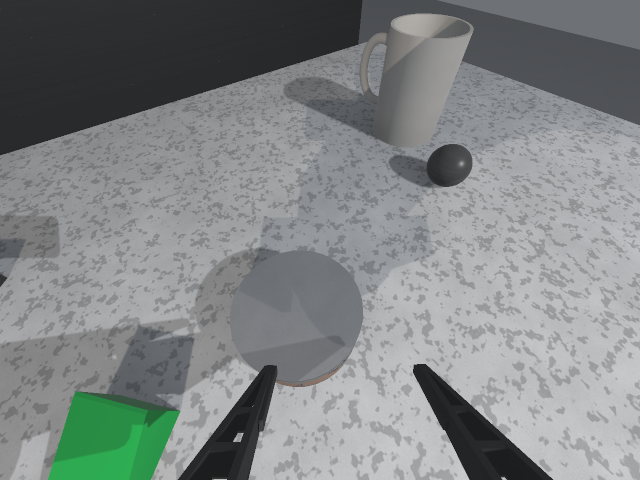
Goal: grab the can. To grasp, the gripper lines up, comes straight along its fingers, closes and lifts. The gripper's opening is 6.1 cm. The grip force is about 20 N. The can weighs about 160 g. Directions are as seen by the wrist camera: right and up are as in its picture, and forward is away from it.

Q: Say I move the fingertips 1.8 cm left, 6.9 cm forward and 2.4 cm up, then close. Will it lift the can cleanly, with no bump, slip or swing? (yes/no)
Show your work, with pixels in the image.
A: Open fingertips: [269, 287] and [352, 286]
Their height above the table: 2.2 cm
Way in: a finger hits the can at [260, 301].
Answer: no

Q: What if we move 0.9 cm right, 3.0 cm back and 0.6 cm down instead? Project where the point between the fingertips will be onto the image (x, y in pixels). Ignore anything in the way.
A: [380, 432]

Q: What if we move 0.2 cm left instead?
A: [340, 368]

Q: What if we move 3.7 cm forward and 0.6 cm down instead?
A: [338, 347]

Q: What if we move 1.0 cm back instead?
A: [347, 380]
